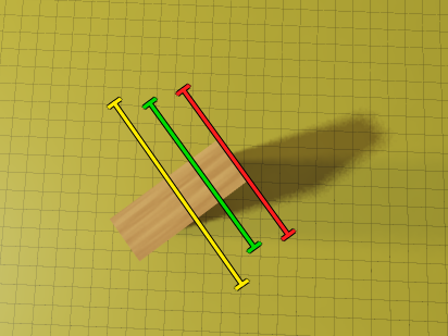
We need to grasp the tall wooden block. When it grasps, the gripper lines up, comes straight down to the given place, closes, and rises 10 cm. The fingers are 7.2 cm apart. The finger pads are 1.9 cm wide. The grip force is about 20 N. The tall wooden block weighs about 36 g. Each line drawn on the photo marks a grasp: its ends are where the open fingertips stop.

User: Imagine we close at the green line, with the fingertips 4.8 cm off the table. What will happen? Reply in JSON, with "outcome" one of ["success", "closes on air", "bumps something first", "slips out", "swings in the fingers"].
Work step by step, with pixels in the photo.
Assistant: Open fingertips: (149, 103) and (254, 247)
Way in: clear.
The fingers overlap it by 4.2 cm from their tips.
Width at the pads: 1.6 cm
Once gripped, the pads press on it head-on.
Weight: about 36 g
Center of mass: (182, 198), 1.4 cm horizontally from the middle of where it's gripped
The pads can hold that.
Answer: {"outcome": "success"}
